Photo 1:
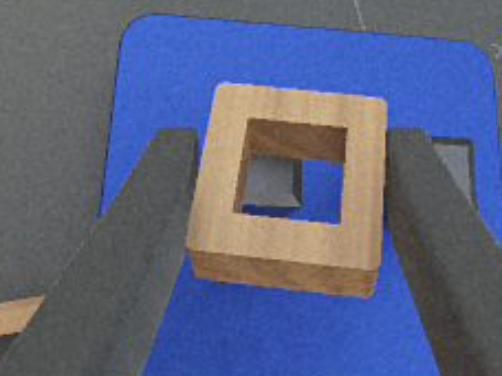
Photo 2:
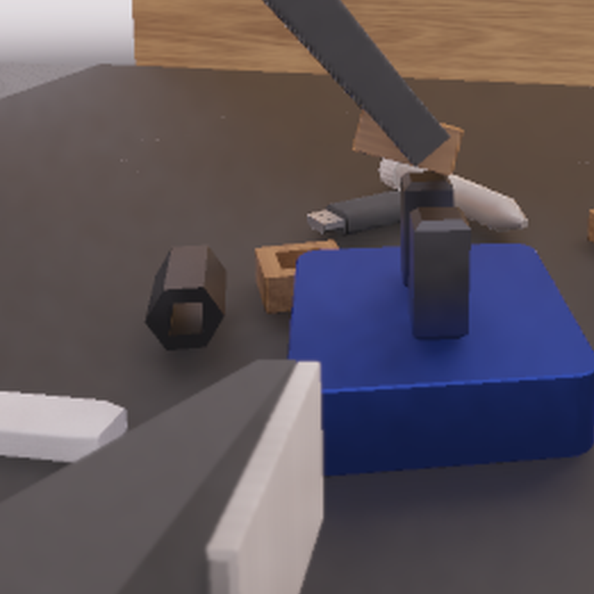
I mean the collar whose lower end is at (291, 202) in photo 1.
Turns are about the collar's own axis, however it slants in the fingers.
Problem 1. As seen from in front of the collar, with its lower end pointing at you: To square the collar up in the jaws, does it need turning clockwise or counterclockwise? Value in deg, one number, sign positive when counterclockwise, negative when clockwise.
-6
